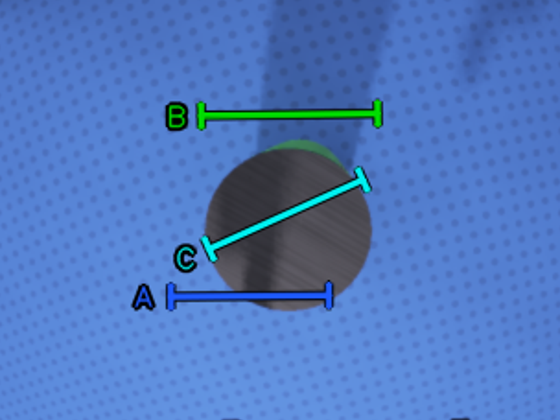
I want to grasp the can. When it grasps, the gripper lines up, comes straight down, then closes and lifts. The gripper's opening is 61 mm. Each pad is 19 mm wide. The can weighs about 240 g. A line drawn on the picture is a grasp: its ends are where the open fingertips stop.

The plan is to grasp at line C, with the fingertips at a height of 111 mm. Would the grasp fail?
No
